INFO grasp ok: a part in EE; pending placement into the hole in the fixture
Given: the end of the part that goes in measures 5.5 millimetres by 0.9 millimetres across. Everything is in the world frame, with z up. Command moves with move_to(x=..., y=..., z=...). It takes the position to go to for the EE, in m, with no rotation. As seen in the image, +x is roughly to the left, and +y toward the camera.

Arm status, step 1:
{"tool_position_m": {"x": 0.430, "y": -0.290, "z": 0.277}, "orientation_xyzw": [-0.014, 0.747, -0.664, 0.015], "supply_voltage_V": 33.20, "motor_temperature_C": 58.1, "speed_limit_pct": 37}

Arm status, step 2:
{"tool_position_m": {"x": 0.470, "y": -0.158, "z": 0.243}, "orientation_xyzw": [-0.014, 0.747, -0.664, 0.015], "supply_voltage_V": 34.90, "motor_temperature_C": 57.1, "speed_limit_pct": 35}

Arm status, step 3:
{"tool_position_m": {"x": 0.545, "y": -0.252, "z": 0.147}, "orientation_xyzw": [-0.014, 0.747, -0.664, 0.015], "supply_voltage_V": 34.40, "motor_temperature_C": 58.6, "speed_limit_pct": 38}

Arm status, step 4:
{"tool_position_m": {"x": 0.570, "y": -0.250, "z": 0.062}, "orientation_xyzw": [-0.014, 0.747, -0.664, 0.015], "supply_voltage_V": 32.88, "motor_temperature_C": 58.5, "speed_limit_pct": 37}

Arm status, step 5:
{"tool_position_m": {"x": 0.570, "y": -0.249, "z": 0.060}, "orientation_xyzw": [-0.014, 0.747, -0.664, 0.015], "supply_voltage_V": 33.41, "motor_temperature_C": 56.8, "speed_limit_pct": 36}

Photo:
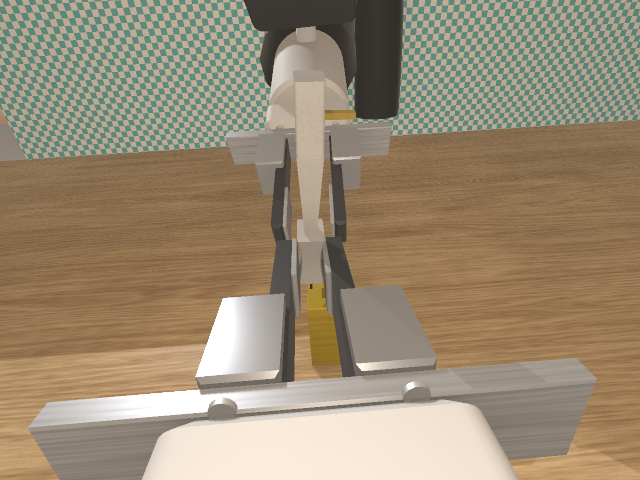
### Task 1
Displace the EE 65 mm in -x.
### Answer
move_to(x=0.505, y=-0.249, z=0.060)
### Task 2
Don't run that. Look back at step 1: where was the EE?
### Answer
{"x": 0.430, "y": -0.290, "z": 0.277}
